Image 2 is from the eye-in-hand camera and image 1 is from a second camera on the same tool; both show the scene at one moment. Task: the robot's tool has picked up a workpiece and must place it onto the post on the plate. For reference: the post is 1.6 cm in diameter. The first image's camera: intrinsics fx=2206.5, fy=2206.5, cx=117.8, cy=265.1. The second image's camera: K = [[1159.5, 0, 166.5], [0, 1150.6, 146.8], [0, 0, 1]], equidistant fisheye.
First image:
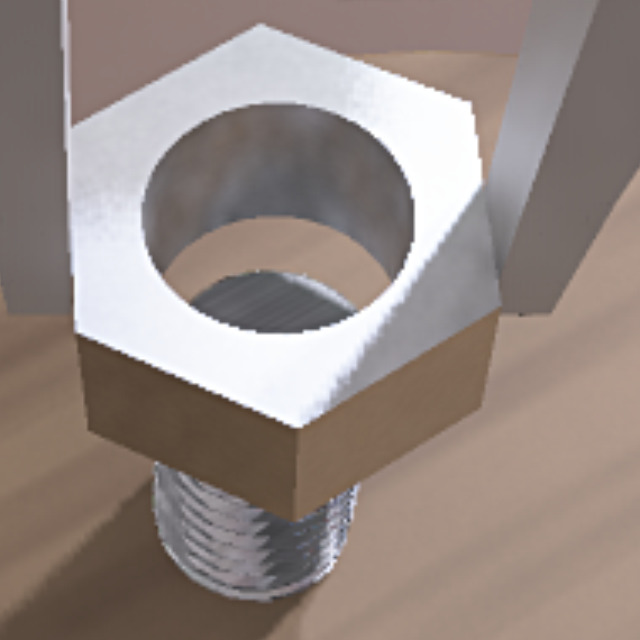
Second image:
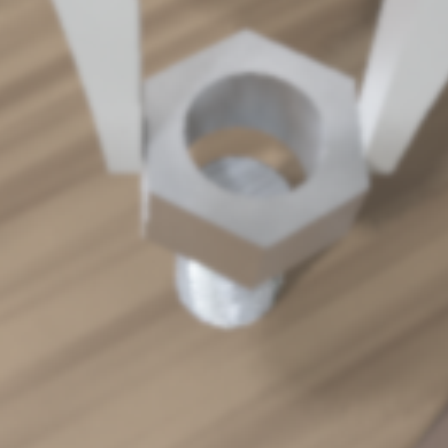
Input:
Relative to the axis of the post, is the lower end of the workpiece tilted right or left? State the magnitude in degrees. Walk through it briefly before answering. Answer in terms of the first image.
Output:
Lower end at (275, 323)
10 mm back along its center line: (277, 245)
If it were straight, that would be at (285, 248)
The difference has a component of 8.8 px left
At about 15.86 px/mm, that's 8.8 / 15.86 = 0.6 mm
Its top leans asin(0.6 / 10) = 3° that way, so its lower end points right
Answer: Right, 3 degrees
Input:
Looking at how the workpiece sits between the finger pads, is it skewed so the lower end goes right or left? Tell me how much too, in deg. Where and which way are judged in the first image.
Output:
Right, 3 degrees
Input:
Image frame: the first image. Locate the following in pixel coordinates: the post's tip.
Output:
(272, 362)
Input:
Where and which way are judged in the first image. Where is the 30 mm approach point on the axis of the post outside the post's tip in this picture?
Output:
(306, 123)
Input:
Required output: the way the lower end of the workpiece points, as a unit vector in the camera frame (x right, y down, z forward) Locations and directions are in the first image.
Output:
[0.05, 0.52, 0.85]
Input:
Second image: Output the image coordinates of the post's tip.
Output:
(238, 204)
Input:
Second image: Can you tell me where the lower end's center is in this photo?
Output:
(242, 184)
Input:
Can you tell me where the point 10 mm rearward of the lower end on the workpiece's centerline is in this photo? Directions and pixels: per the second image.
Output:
(251, 147)
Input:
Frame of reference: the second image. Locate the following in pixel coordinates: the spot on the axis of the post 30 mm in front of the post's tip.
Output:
(253, 81)
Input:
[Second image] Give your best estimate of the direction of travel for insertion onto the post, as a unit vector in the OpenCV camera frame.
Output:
[0.00, 0.50, 0.87]
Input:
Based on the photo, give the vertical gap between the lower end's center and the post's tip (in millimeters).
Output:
5.8 mm
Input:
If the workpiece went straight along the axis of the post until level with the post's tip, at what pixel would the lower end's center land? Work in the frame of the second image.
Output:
(239, 204)
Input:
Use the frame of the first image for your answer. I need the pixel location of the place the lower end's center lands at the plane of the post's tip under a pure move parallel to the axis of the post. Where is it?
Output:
(269, 362)
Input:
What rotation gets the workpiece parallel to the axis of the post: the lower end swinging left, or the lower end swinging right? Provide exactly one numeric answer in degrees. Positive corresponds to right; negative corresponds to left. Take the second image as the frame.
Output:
3
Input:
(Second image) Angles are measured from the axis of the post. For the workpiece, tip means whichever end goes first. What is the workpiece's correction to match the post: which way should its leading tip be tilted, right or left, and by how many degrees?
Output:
Right, 3 degrees
